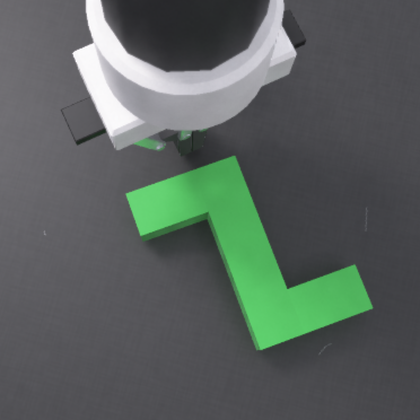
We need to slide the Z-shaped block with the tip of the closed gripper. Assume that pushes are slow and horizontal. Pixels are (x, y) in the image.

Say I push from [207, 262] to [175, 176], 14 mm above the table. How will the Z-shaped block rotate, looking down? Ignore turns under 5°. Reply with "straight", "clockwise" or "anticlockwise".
clockwise

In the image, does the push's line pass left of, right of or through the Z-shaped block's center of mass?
Left of it

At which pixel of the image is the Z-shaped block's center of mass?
[245, 252]

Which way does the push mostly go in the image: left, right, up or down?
up
